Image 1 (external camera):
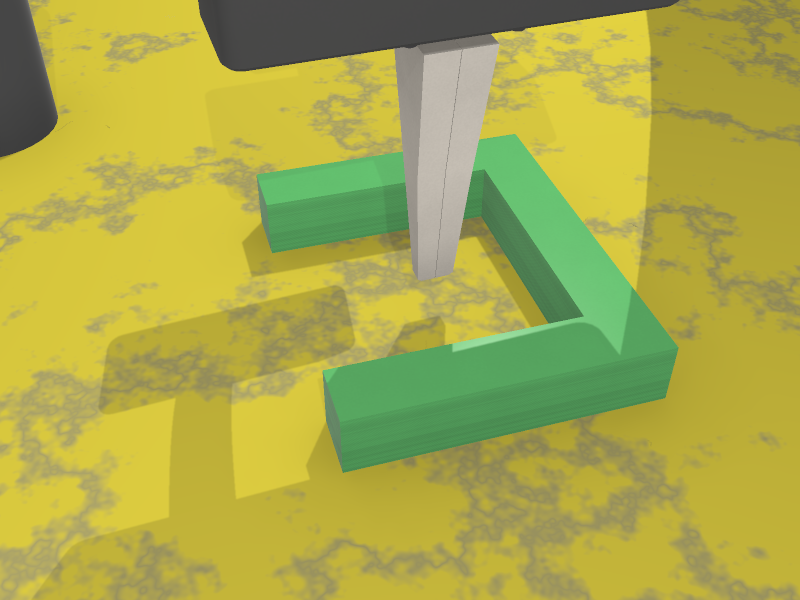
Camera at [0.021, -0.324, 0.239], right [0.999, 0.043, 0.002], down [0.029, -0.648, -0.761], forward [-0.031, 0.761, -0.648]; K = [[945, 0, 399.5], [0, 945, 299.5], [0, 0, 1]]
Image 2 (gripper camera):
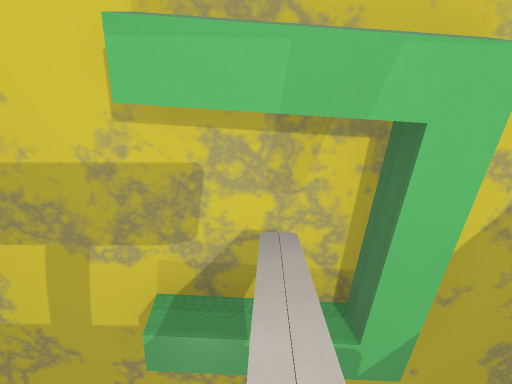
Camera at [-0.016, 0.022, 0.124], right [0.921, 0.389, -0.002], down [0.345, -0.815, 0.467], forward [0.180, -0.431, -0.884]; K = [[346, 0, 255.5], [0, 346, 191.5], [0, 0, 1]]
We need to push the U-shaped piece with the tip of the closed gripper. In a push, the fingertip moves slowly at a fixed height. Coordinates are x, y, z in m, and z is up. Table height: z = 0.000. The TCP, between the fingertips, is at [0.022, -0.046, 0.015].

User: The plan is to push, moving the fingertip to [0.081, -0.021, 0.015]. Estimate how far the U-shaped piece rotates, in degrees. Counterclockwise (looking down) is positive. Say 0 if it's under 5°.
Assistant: 0

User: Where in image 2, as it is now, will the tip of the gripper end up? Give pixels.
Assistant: [445, 238]

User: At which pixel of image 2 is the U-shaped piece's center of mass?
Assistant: [324, 232]

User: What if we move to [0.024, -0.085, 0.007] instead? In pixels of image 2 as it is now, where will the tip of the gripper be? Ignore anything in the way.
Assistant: [245, 294]

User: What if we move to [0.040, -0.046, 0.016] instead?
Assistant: [321, 253]
